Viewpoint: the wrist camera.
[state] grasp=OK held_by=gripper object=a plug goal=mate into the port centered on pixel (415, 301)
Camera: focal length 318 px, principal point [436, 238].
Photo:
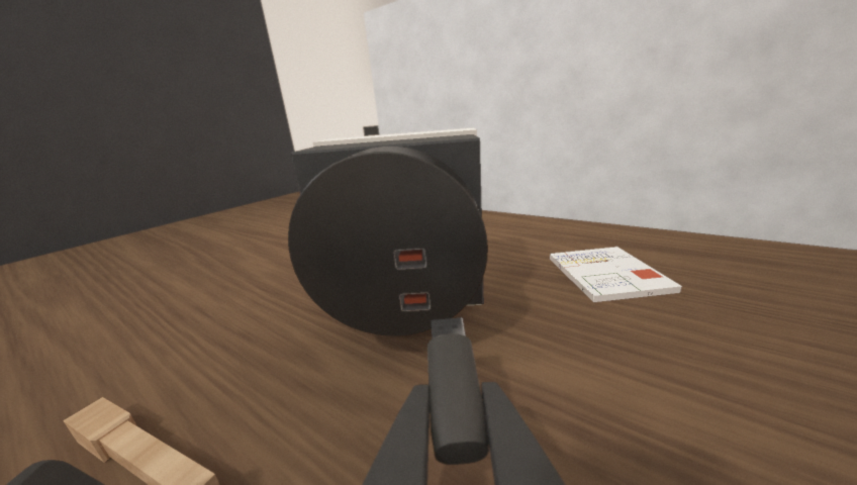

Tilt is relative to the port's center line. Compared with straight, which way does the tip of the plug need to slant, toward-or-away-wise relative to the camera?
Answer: Away from the camera
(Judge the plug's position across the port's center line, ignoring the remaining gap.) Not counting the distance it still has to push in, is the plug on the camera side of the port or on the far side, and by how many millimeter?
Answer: On the camera side, 2.0 mm.
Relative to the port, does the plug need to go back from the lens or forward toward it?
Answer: Back from the lens, 2.0 mm.
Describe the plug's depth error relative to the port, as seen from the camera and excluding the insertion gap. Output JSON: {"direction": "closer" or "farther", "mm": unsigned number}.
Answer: {"direction": "closer", "mm": 2.0}
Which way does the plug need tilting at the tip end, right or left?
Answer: Right
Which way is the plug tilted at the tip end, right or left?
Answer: Left
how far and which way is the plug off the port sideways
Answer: 13.6 mm right
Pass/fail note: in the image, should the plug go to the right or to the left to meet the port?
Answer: To the left
